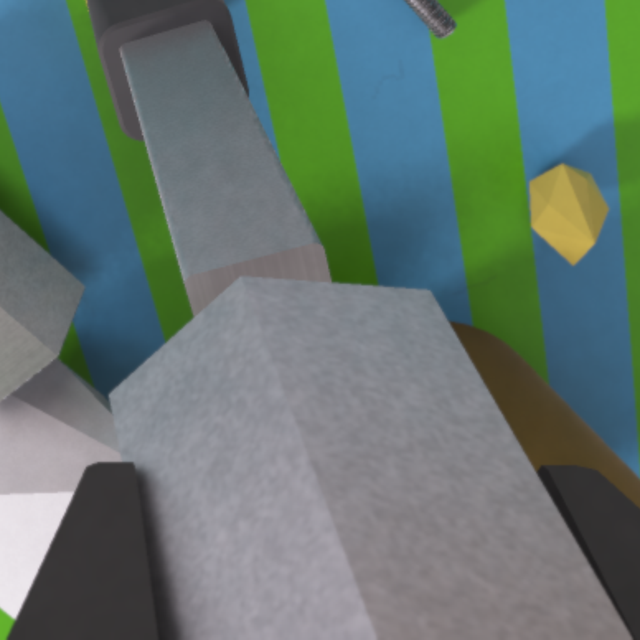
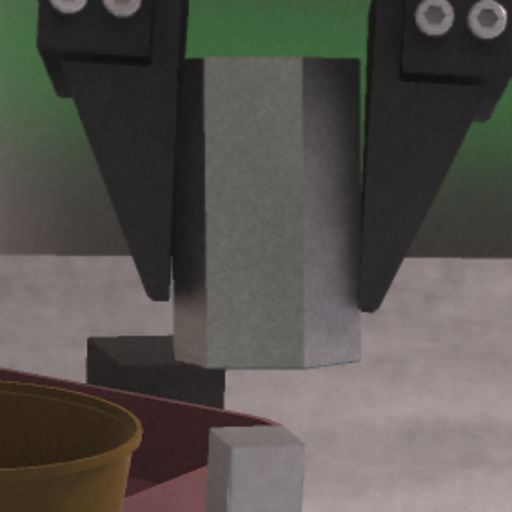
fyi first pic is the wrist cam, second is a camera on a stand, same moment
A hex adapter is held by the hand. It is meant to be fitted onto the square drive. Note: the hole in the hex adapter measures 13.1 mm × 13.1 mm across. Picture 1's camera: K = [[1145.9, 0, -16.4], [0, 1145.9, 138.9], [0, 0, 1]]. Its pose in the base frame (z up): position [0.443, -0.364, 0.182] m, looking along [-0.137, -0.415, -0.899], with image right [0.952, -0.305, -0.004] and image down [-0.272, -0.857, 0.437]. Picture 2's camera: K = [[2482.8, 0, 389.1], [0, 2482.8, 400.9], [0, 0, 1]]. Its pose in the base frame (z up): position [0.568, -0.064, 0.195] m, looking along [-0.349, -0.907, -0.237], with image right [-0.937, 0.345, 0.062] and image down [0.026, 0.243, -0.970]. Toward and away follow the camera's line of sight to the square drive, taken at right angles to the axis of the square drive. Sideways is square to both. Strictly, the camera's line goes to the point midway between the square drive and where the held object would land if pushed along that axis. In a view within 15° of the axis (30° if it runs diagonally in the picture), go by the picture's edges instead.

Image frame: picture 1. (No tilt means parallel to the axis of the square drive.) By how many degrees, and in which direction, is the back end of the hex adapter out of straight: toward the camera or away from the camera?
8°, away from the camera

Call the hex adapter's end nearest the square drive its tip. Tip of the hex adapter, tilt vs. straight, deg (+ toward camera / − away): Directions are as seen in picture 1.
8°

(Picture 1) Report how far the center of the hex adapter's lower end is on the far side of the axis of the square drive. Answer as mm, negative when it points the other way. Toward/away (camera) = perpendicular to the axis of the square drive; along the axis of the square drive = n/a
-0.4

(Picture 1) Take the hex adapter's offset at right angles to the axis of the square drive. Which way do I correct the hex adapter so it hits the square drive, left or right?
right

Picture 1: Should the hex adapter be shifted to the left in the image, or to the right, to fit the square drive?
It should be shifted to the right.

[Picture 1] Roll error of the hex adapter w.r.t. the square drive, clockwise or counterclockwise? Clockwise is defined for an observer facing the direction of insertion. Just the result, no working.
counterclockwise
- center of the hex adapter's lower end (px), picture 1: [287, 402]
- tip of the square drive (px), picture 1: [266, 315]
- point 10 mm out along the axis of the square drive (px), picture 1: [292, 384]
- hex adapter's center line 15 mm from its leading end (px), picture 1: [345, 558]
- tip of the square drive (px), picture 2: [257, 436]
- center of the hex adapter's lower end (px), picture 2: [267, 361]
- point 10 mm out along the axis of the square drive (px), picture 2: [260, 375]
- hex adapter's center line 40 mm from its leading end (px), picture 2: [265, 107]
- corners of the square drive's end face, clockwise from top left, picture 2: [208, 427], [282, 425], [307, 445], [230, 448]
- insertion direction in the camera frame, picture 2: [-0.06, 0.97, 0.24]
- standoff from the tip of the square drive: 12.5 mm
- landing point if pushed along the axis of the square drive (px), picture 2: [263, 436]
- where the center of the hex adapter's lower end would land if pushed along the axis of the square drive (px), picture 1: [255, 315]
